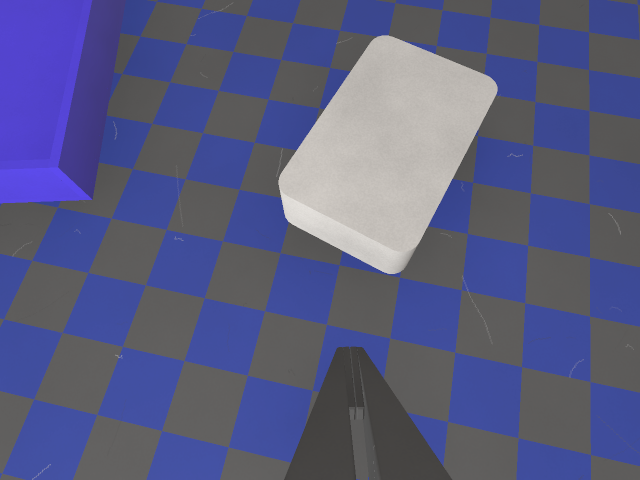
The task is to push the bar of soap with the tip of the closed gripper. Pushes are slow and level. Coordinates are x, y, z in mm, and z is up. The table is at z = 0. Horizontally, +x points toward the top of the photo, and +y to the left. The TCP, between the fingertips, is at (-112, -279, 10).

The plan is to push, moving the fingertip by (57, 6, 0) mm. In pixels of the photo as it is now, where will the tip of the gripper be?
(332, 214)

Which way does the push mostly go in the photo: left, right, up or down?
up

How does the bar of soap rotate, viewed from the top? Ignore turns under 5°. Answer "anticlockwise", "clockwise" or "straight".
clockwise
